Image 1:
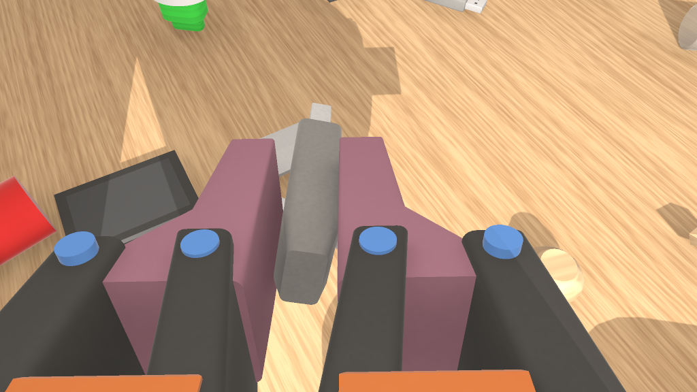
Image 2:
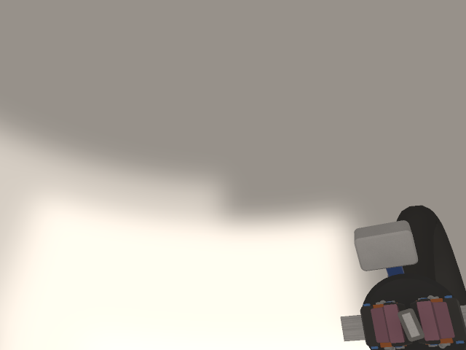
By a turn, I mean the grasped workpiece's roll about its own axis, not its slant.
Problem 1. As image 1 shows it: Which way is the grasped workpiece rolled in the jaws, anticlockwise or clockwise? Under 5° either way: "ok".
Clockwise

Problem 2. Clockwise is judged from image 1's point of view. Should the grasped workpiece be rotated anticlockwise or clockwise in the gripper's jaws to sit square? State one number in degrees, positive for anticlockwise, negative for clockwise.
12

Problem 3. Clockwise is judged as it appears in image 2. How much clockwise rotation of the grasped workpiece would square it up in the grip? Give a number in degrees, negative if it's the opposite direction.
12

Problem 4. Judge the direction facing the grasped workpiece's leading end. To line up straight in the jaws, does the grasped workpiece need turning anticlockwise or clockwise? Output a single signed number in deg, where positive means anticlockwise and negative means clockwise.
-12
